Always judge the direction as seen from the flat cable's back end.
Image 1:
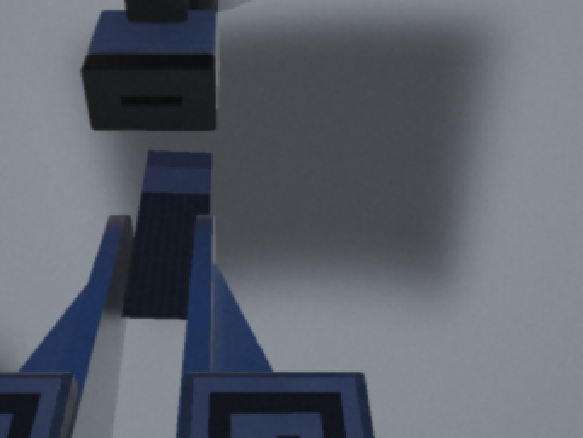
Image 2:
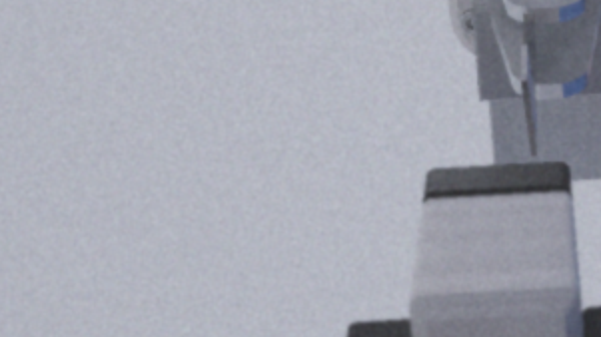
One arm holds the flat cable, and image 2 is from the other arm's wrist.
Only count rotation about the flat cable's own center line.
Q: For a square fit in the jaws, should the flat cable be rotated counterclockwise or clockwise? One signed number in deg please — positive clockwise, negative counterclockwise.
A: -4
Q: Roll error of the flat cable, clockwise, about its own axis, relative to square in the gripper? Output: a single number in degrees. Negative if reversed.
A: 4
